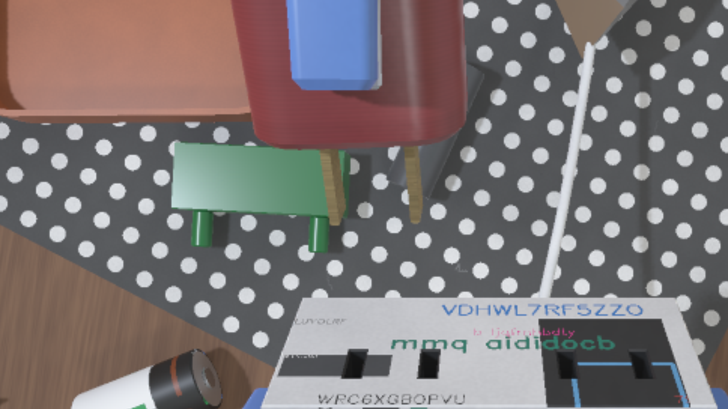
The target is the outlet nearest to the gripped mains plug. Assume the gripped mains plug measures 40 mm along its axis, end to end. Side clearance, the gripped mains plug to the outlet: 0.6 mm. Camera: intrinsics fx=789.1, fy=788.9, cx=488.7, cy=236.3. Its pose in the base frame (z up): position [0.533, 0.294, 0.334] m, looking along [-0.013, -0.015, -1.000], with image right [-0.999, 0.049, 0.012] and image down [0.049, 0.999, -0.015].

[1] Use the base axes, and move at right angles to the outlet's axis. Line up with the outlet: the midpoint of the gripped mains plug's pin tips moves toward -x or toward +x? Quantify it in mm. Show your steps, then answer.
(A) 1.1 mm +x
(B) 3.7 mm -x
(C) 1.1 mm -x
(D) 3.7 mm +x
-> Move to the right ≈ 0.6 mm, along [-0.99, -0.03, -0.12]
Move further from the camera ≈ -4.6 mm, along [0.12, -0.49, -0.87]
x: 0.6 × -0.99 + -4.6 × 0.12 = -1.1 mm
So: C
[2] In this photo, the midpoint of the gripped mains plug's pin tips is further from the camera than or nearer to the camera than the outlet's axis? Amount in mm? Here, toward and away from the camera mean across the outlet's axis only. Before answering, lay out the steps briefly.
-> Leading end at (377, 216), outlet at (392, 363)
Gap along the axis ≈ 25.9 mm
Pushed straight in, it lands at (387, 347)
Its miss has a component of 16.0 px further from the camera
Scale that way ≈ 3.45 px/mm
Offset = 16.0 / 3.45 = 4.6 mm
So: further, 4.6 mm
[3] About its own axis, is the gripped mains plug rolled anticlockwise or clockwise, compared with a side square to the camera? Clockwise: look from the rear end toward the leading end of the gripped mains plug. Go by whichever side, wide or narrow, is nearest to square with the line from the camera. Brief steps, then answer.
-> Across its leading end, its midline runs from (333, 218) to (421, 215)
Square to the camera, that would run from (333, 221) to (421, 212)
So it's rolled about 10° clockwise
So: clockwise
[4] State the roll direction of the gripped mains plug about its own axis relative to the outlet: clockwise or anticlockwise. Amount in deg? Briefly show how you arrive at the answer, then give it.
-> Across its leading end, its midline runs from (333, 218) to (421, 215)
Matched to the outlet, that would run from (333, 218) to (421, 215)
So it's rolled about 0°
So: 0°
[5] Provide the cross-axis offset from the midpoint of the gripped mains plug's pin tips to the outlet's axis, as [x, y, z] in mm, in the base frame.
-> [-1.1, 2.2, 3.9]
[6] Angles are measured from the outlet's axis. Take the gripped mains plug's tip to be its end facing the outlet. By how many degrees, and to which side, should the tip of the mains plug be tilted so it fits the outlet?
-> 2° to the left
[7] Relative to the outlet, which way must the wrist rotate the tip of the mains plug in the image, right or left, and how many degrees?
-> Left, 2 degrees
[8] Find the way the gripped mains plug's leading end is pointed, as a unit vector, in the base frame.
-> [0.00, 0.88, -0.47]
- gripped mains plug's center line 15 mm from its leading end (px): (367, 128)
